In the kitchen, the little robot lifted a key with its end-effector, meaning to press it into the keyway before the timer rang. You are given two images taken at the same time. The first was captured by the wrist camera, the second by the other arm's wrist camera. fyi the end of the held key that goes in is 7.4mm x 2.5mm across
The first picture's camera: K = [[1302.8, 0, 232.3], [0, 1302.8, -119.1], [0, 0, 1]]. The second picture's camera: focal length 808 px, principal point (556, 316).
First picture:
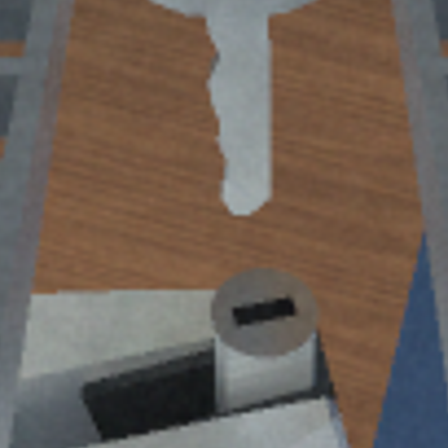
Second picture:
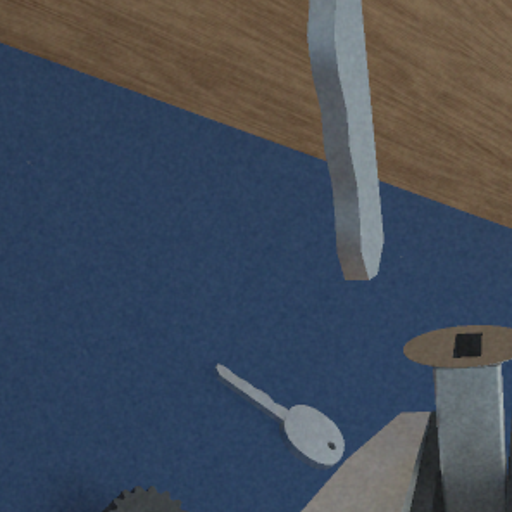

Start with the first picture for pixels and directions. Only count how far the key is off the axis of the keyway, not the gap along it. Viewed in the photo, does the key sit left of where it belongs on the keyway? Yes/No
Yes
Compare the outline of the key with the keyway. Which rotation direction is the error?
Clockwise
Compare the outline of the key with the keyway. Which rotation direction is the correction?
Counterclockwise
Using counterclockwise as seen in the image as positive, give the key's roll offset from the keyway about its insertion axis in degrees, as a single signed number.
-13
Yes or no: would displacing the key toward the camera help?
Yes
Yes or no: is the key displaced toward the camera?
No
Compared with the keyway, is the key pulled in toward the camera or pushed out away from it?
Pushed out
